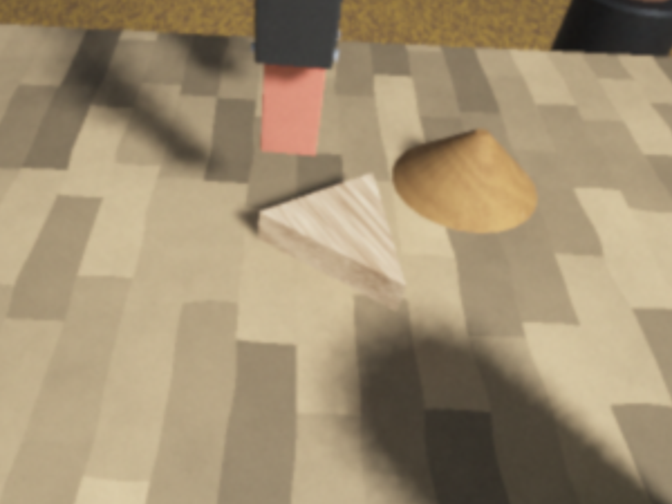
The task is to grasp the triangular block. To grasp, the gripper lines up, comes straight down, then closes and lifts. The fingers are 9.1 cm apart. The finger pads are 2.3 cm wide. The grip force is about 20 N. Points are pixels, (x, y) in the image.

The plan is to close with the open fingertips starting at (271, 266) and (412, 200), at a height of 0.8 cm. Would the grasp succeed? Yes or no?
Yes
